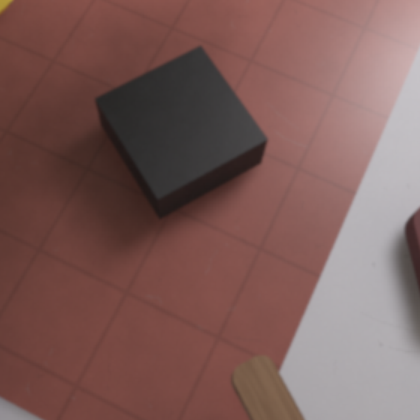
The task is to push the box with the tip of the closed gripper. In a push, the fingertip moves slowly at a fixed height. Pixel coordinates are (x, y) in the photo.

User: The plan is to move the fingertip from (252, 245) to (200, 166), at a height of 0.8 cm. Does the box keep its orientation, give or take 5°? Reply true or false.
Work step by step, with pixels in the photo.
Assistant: In the photo, it goes mostly up.
The center of mass is at (180, 131). Projected to the push's height, it's at (180, 138).
The push's line passes through the center of mass.
Pushing up, through the center of mass, slides it with almost no turn.
Answer: true
